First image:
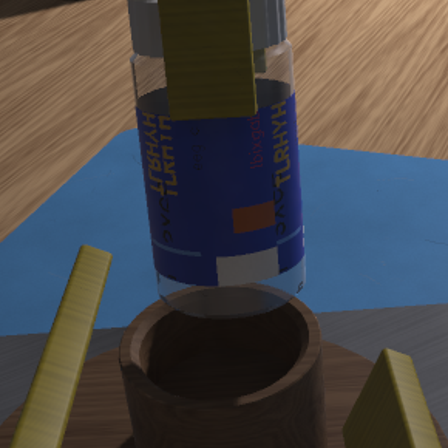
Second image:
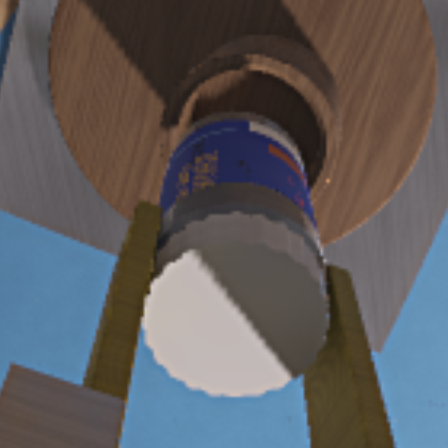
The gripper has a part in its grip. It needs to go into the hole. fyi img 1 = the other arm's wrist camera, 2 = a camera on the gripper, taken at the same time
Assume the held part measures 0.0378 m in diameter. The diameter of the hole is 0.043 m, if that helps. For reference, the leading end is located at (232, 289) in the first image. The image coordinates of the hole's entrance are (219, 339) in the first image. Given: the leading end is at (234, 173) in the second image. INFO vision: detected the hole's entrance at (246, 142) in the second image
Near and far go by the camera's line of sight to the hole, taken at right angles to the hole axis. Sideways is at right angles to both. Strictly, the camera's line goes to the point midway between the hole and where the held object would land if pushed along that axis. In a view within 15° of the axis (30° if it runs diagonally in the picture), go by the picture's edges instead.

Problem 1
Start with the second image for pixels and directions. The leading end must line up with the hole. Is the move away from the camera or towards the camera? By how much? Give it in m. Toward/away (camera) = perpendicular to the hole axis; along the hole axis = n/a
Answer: towards, 0.005 m
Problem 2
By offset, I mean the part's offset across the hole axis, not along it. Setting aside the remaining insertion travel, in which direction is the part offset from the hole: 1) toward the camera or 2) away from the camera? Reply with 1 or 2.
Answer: 2
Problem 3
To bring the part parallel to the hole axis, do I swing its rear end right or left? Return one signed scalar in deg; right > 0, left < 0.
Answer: -11.0
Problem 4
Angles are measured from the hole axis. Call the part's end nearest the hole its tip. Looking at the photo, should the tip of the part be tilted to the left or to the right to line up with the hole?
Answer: To the right.
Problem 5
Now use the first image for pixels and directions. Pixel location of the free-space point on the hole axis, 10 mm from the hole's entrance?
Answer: (215, 308)
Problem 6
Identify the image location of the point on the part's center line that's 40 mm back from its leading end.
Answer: (218, 137)
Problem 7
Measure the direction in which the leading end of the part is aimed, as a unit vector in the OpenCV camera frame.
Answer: [0.08, 0.94, 0.34]
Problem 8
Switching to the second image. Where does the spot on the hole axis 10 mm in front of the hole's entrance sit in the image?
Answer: (241, 152)
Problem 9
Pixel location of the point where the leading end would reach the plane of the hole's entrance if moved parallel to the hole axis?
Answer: (243, 157)
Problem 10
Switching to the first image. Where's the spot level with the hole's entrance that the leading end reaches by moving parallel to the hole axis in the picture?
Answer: (237, 336)
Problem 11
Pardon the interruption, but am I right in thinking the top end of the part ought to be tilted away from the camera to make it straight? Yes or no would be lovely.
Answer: No
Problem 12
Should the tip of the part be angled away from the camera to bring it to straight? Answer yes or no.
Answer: yes
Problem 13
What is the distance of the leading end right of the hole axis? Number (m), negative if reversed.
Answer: 0.005
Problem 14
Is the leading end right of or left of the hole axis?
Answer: right
